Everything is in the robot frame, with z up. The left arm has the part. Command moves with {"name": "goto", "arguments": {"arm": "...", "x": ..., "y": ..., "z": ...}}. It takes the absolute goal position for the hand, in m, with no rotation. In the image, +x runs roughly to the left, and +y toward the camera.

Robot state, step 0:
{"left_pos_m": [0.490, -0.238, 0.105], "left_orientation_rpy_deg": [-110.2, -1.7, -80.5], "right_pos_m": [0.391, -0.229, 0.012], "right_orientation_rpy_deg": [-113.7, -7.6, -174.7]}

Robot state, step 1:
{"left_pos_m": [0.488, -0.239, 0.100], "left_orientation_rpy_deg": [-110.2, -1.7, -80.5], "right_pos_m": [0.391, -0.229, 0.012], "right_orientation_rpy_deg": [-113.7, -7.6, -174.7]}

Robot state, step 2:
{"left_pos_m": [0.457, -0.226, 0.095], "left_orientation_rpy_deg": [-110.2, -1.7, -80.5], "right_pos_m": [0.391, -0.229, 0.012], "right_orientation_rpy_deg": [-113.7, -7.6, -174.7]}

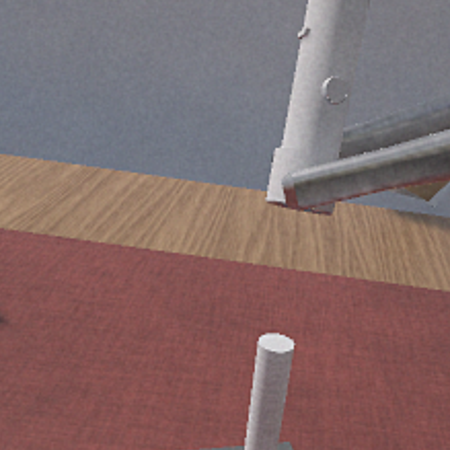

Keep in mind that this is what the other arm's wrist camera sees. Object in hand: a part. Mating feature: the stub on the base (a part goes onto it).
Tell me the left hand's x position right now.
0.457 m

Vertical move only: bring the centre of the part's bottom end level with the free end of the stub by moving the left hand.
{"name": "goto", "arguments": {"arm": "left", "x": 0.457, "y": -0.226, "z": 0.063}}

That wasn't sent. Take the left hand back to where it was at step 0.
{"name": "goto", "arguments": {"arm": "left", "x": 0.490, "y": -0.238, "z": 0.105}}
